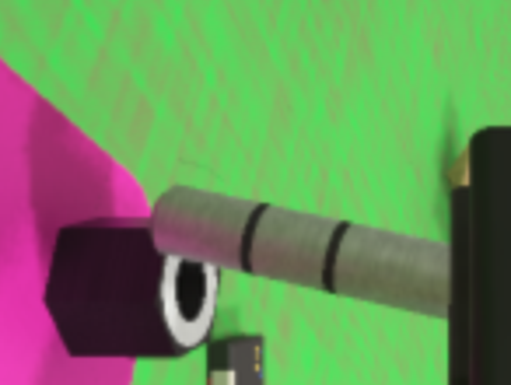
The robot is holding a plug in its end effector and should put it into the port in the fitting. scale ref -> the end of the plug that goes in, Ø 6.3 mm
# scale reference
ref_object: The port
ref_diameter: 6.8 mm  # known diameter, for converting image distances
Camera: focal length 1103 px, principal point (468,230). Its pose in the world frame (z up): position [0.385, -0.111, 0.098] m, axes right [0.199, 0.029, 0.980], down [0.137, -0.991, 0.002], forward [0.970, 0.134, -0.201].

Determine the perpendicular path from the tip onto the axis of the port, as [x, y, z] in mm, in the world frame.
[7.8, -5.5, 0.0]
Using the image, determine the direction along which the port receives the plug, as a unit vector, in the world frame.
[0.00, 0.00, -1.00]
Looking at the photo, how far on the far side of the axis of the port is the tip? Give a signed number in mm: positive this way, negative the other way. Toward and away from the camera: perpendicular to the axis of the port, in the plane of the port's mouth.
-7
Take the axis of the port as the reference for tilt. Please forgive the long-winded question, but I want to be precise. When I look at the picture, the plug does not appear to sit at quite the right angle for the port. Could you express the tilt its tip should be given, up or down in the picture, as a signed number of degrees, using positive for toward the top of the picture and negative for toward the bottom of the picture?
-12°
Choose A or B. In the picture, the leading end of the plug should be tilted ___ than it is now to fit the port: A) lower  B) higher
A
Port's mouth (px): (190,286)
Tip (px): (161,217)
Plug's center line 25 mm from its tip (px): (430,278)
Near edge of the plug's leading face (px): (150,216)
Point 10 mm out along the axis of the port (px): (290,287)
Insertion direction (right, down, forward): [-0.98, 0.00, 0.20]
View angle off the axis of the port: 64 degrees
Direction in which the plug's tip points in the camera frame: [-0.96, -0.21, 0.19]
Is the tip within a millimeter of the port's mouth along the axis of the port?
Yes
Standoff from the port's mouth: 1 mm
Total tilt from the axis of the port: 12 degrees
